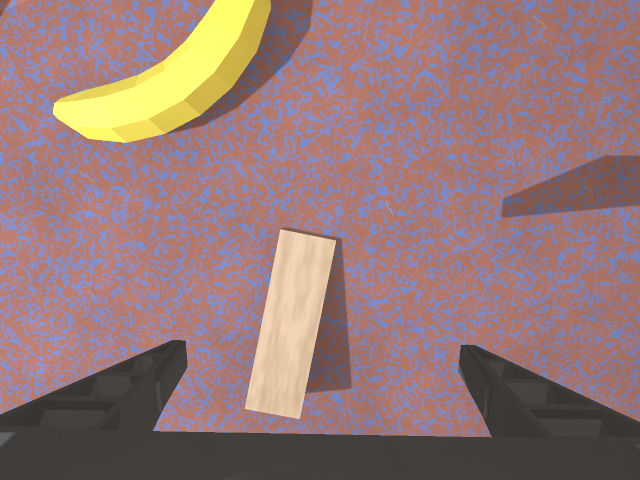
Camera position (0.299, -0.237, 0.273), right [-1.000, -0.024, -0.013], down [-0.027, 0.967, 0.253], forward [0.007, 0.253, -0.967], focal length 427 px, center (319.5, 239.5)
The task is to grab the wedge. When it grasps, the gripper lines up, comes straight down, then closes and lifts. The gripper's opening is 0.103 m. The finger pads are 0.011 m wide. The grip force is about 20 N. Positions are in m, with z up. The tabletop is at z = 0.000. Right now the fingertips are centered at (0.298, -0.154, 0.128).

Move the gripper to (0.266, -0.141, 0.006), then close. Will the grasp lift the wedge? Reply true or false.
false
